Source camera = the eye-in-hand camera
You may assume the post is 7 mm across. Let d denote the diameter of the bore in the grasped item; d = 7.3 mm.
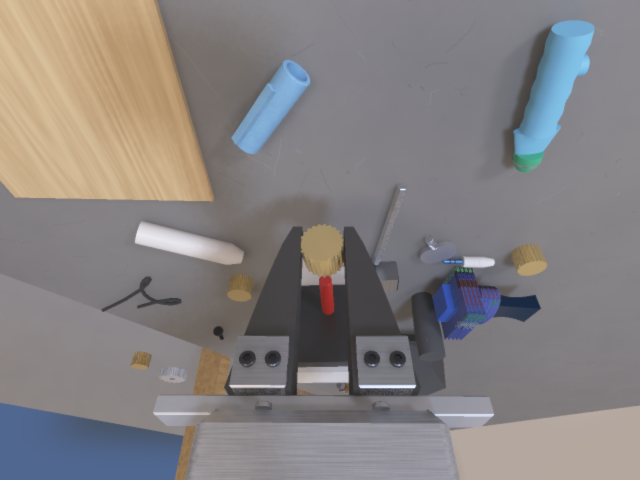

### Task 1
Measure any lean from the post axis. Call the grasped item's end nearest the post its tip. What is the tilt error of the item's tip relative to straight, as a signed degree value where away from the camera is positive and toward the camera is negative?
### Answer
+5°
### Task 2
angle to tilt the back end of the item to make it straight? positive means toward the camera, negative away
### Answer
-5°
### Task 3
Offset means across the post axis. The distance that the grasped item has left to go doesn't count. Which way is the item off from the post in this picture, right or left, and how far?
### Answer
Right, 1 mm
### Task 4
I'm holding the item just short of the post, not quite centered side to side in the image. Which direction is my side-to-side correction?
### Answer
Leftward.
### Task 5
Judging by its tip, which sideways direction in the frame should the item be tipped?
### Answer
Left
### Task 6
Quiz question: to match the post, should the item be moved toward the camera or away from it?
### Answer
Away from it
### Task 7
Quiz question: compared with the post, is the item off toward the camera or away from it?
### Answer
Toward it
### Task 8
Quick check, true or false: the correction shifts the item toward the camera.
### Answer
False
